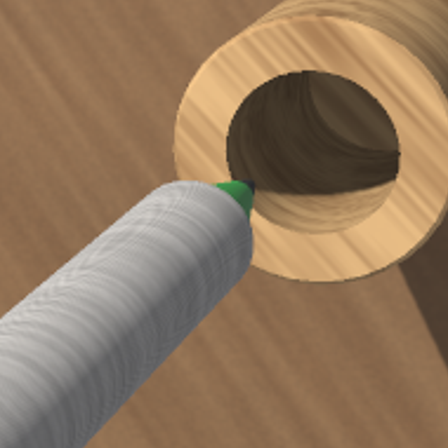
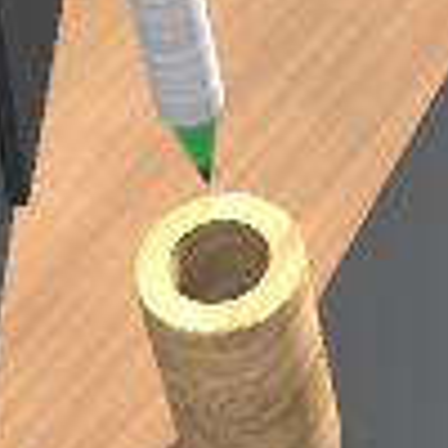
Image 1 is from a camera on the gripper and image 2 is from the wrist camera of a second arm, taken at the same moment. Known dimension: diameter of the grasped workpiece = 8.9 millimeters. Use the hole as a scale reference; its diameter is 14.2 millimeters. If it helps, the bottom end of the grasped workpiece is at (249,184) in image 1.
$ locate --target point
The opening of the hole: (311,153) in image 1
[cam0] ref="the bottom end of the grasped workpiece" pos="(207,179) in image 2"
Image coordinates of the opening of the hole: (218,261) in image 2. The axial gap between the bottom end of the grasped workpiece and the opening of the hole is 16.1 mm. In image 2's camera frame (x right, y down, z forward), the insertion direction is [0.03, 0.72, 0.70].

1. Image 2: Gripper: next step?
It's lined up and straight, so guide it straight in.
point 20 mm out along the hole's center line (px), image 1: (251,213)
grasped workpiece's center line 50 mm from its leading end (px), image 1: (37,385)
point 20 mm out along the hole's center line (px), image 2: (197,171)
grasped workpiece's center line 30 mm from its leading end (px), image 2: (173,31)
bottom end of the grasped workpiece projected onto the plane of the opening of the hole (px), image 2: (224,251)
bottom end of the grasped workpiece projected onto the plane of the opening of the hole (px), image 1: (298,138)
